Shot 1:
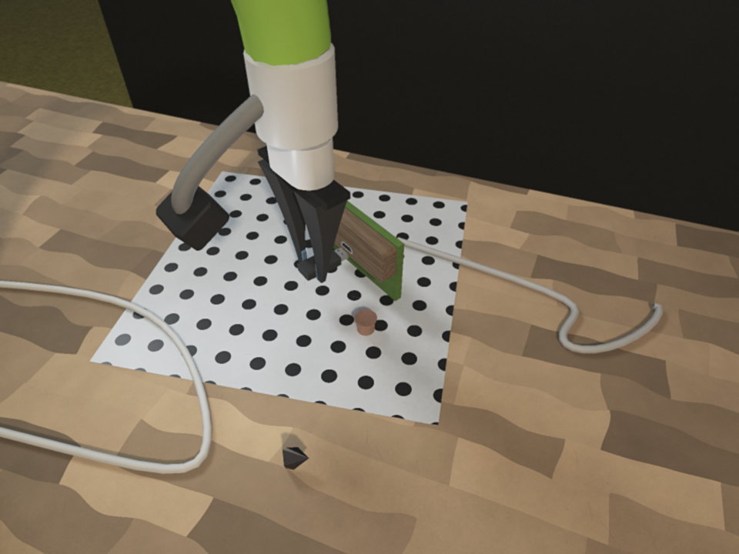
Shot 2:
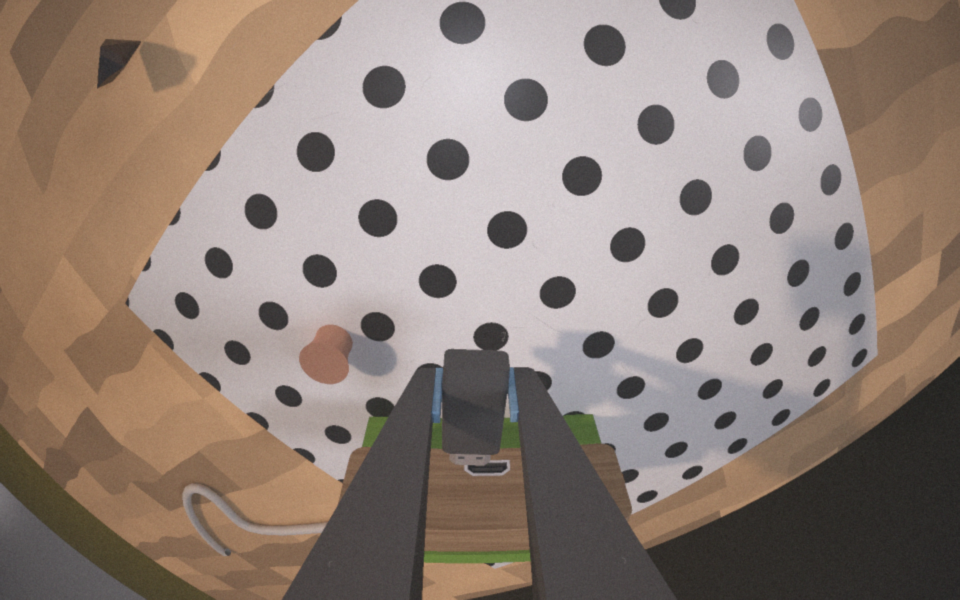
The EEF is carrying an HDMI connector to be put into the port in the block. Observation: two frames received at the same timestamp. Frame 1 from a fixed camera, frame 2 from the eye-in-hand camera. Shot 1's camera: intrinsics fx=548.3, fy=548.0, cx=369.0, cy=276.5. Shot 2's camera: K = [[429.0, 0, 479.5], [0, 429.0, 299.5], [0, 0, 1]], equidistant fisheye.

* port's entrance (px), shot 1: (346, 247)
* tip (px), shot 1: (344, 252)
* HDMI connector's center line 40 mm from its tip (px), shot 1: (307, 270)
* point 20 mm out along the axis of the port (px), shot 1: (329, 256)
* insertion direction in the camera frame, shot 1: [0.77, -0.45, 0.45]
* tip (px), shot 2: (469, 460)
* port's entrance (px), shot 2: (487, 468)
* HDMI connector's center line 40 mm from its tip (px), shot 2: (475, 373)
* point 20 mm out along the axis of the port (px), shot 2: (488, 431)
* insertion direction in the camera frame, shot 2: [0.00, 0.87, 0.50]
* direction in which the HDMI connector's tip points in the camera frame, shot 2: [-0.06, 0.87, 0.50]
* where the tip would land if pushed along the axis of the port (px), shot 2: (470, 473)
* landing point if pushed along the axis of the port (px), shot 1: (350, 248)
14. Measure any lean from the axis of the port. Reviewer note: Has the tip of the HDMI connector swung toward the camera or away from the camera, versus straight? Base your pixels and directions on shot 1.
The tip has swung 2° toward the camera.
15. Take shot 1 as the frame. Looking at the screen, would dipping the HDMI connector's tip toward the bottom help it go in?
No
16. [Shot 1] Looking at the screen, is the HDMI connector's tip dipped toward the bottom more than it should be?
Yes
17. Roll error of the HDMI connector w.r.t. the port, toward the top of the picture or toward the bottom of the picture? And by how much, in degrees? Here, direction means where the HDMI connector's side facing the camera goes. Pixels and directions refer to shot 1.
0°
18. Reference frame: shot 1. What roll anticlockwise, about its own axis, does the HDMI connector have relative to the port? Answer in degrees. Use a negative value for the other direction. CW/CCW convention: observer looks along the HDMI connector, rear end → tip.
0
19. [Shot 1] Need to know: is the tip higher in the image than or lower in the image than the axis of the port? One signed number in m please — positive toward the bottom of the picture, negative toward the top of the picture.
0.003
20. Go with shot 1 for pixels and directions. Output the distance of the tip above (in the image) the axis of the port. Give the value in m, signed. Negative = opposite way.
-0.003
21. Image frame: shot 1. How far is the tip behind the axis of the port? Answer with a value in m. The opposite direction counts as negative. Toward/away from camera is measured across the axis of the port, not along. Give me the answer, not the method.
-0.006
